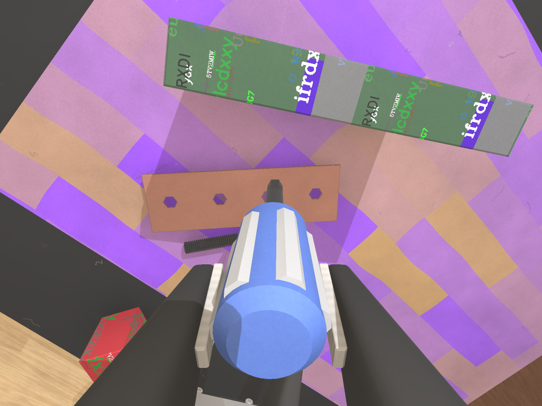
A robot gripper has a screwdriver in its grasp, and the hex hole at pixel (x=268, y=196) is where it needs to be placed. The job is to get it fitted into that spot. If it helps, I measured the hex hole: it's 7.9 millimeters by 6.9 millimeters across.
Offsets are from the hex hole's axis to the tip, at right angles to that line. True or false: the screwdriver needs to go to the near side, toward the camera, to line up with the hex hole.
False

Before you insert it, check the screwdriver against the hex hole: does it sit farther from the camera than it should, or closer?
Closer

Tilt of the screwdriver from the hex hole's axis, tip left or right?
Right

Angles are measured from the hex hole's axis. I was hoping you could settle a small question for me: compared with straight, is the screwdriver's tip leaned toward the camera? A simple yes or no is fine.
No

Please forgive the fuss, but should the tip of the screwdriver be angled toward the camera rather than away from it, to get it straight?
Yes

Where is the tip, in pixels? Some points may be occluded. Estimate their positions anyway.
[274, 185]

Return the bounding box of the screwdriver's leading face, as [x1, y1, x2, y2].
[268, 180, 281, 191]

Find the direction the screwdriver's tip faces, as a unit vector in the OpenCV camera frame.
[0.02, -0.33, 0.94]

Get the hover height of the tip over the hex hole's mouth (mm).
36

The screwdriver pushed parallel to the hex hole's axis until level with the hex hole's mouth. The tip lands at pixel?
[268, 164]

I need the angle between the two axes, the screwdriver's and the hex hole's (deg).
8
